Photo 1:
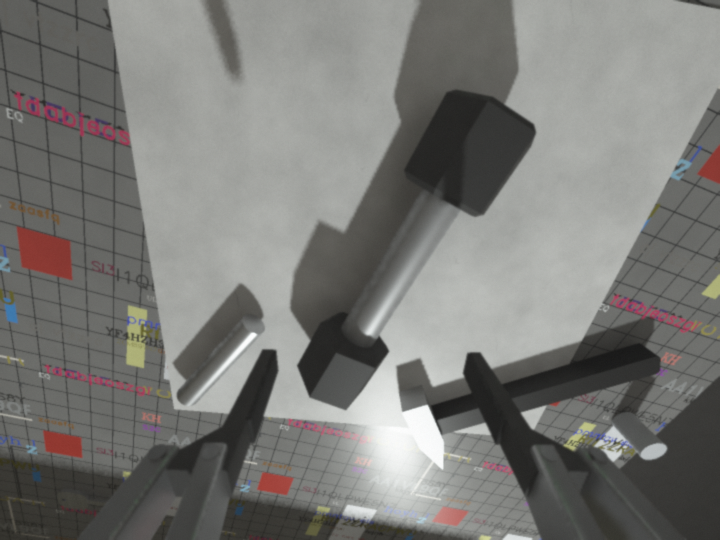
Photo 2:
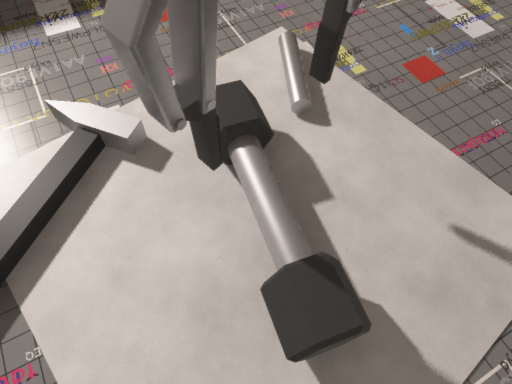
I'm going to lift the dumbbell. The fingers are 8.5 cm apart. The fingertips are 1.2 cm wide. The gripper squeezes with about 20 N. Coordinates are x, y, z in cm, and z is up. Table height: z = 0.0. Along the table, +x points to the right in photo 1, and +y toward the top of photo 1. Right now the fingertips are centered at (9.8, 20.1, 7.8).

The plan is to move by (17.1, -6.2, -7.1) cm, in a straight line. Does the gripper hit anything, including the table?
Yes

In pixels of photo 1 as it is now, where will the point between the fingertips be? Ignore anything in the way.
(588, 359)

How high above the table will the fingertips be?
0.7 cm

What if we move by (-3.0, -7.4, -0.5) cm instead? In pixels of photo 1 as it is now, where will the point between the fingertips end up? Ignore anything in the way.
(316, 457)

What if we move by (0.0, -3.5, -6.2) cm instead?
(366, 339)
